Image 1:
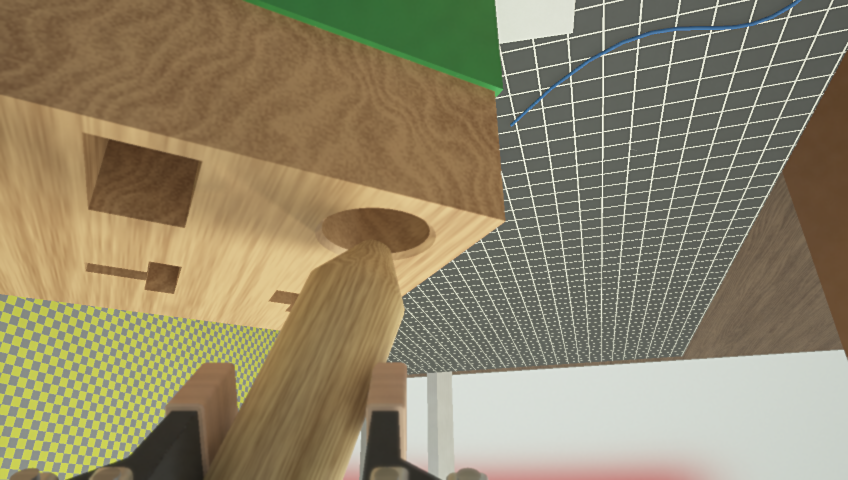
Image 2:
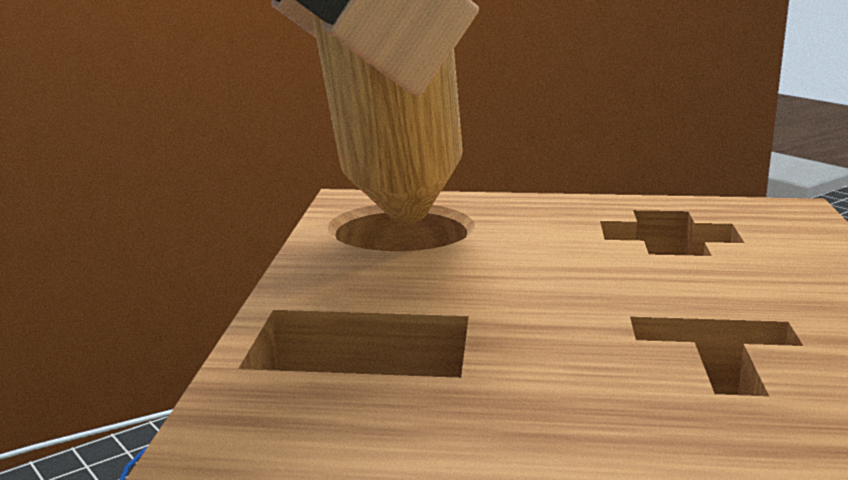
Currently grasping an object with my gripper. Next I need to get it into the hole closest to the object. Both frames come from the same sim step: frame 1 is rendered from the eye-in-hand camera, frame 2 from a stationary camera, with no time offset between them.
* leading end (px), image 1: [376, 250]
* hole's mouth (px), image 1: [375, 237]
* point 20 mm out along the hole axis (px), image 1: [374, 293]
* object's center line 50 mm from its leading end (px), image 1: [316, 386]
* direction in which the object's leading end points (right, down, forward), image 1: [0.29, -0.75, 0.59]
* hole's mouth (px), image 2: [401, 225]
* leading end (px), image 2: [408, 211]
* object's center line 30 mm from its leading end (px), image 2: [396, 118]
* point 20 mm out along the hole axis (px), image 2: [400, 153]
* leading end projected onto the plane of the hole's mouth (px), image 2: [408, 224]
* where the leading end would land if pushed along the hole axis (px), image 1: [376, 240]
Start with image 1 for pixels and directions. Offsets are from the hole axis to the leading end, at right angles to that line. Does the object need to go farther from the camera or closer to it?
Closer to the camera, by 2.2 mm.
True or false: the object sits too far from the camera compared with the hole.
True
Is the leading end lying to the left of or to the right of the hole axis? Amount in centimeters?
right, 0.03 cm
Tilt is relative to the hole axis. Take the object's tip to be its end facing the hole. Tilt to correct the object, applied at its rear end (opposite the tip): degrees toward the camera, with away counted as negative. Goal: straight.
-11.1°
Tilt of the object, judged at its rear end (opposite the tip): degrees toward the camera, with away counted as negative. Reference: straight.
11.1°
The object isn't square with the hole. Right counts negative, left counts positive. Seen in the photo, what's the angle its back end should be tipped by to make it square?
-18.0°
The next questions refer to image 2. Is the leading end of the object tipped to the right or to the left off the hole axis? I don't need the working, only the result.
right
